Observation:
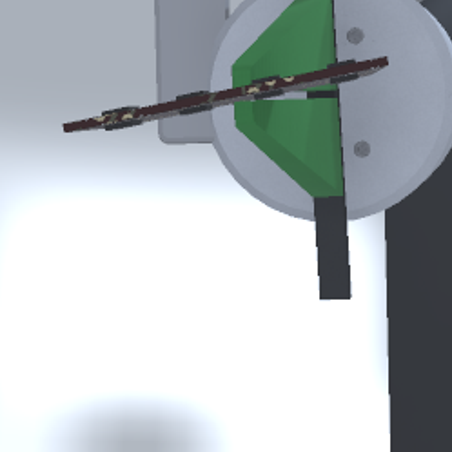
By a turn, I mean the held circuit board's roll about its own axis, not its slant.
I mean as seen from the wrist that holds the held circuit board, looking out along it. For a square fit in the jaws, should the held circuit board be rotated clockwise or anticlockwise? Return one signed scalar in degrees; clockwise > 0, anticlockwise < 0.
-8

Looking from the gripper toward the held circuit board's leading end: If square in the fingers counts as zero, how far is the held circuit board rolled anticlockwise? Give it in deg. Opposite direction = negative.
-8
